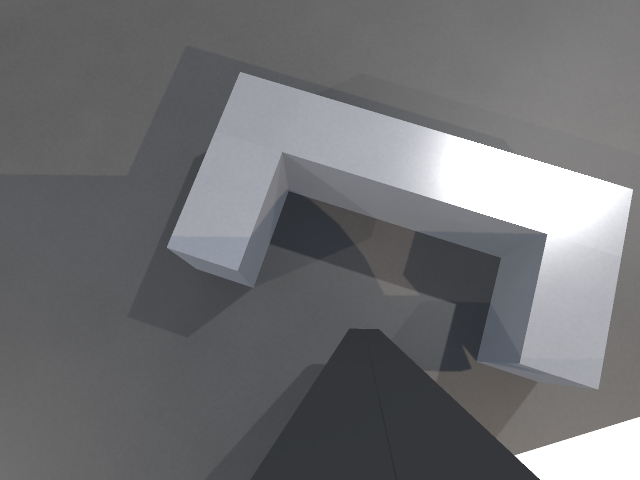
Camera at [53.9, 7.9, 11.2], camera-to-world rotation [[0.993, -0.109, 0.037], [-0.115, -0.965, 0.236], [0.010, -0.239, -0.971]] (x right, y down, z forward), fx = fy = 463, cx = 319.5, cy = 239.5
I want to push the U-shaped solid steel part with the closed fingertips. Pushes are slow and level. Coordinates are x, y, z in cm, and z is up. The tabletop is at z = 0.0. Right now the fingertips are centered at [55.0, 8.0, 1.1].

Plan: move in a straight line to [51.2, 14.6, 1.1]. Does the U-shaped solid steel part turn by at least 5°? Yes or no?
Yes

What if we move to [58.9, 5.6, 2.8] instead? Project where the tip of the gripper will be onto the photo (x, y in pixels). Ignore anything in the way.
[622, 458]
